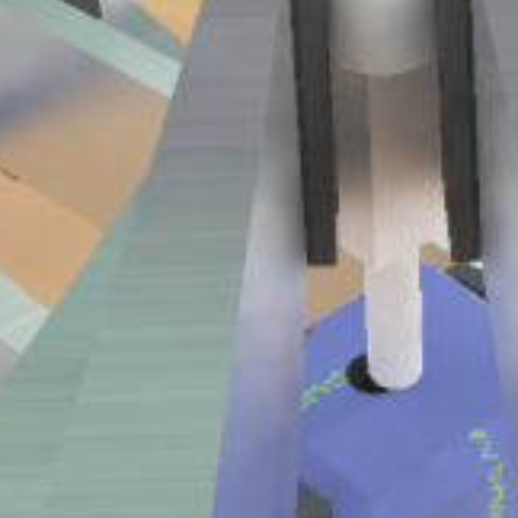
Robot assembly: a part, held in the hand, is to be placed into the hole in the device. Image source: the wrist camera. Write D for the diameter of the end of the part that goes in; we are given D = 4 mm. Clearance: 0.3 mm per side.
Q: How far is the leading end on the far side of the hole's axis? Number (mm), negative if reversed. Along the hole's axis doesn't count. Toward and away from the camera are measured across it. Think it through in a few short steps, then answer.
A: Leading end at x=395, y=370, hole at x=375, y=372
Gap along the axis ≈ 0.2 mm
Pushed straight in, it lands at x=395, y=372
Its miss has a component of 0.5 px nearer to the camera
Scale that way ≈ 9.35 px/mm
Offset = 0.5 / 9.35 = 0.1 mm
=> -0.1
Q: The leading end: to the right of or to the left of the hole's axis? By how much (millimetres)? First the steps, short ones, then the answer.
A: Leading end at x=395, y=370, hole at x=375, y=372
Gap along the axis ≈ 0.2 mm
Pushed straight in, it lands at x=395, y=372
Its miss has a component of 19.8 px to the right
Scale that way ≈ 13.21 px/mm
Offset = 19.8 / 13.21 = 1.5 mm
=> Right, 1.5 mm
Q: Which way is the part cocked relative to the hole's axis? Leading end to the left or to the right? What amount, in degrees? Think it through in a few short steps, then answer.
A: Leading end at x=395, y=370
20 mm back along its center line: x=386, y=153
If it were straight, that would be at x=384, y=153
The difference has a component of 2.9 px to the right
At about 14.16 px/mm, that's 2.9 / 14.16 = 0.2 mm
Its rear end leans asin(0.2 / 20) = 1° that way, so its leading end points to the left
=> Left, 1°
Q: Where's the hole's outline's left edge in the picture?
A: x=345, y=374
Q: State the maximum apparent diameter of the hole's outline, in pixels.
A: 60 px
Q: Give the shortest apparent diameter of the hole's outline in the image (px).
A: 42 px
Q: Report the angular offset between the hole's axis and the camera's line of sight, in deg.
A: 47°
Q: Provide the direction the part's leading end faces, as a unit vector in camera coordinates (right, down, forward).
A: [0.06, 0.90, 0.43]
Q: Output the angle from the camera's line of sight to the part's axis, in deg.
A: 47°
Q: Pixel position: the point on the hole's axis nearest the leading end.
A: x=375, y=371
